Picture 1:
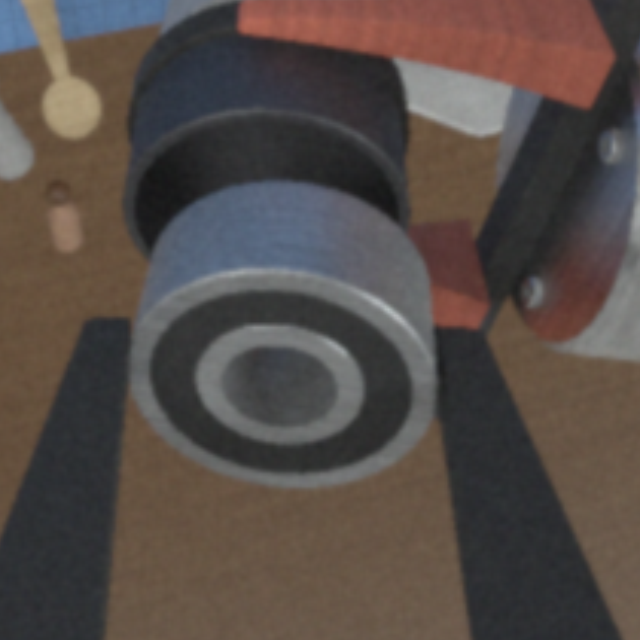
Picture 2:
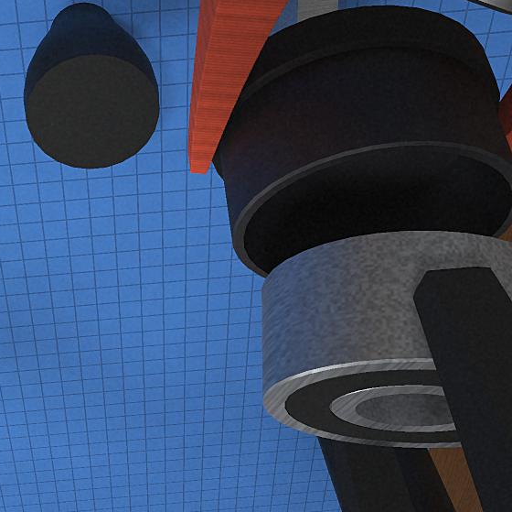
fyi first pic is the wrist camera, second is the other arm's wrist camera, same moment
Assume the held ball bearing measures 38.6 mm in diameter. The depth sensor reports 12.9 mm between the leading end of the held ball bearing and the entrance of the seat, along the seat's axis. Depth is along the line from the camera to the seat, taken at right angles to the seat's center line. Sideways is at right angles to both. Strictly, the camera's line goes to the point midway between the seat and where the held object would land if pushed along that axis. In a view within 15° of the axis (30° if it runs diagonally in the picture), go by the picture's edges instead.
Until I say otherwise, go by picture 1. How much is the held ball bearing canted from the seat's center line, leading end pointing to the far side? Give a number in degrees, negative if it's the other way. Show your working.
Leading end at [287, 292]
10 mm back along its center line: [282, 348]
If it were straight, that would be at [287, 355]
The difference has a component of 5.8 px to the near side
At about 4.7 px/mm, that's 5.8 / 4.7 = 1.2 mm
Its rear end leans asin(1.2 / 10) = 7° that way, so its leading end points to the far side
Answer: 7
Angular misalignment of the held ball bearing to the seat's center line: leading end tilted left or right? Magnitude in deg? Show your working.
Leading end at [287, 292]
10 mm back along its center line: [282, 348]
If it were straight, that would be at [287, 355]
The difference has a component of 4.9 px left
At about 7.74 px/mm, that's 4.9 / 7.74 = 0.6 mm
Its rear end leans asin(0.6 / 10) = 3° that way, so its leading end points right
Answer: Right, 3°
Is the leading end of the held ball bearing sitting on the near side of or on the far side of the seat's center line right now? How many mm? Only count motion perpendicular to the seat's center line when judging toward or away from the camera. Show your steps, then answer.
Picture 1: leading end at [287, 292], seat at [265, 218]
Picture 2: leading end at [402, 294], seat at [373, 227]
Let g be the gap along the axis, d the offset away from picture 1's camera, and s the offset to the right in picture 1
s ≈ 3.3 mm
In picture 1 it looks 9.9 mm out along the axis: 0.74 g + 0.67 d - 0.01 s = 9.9
In picture 2 it looks 1.6 mm across the axis (right is positive): 0.95 d + 0.33 s = 1.6
Solving: g = 12.9 mm, d = 0.5 mm
Answer: Far side, 0.5 mm
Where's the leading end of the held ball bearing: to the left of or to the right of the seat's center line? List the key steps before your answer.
Leading end at [287, 292], seat at [265, 218]
Gap along the axis ≈ 12.9 mm
Pushed straight in, it lands at [287, 221]
Its miss has a component of 22.5 px right
Scale that way ≈ 6.8 px/mm
Offset = 22.5 / 6.8 = 3.3 mm
Answer: Right
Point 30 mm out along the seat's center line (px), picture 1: [260, 400]
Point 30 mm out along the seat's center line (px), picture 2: [423, 423]
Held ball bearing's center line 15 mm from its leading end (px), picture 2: [413, 400]
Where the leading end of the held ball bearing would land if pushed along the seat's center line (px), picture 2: [382, 216]
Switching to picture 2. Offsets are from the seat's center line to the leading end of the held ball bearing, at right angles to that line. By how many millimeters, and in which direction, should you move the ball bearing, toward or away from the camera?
2.9 mm away from the camera
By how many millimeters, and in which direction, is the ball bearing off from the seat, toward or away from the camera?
2.9 mm toward the camera
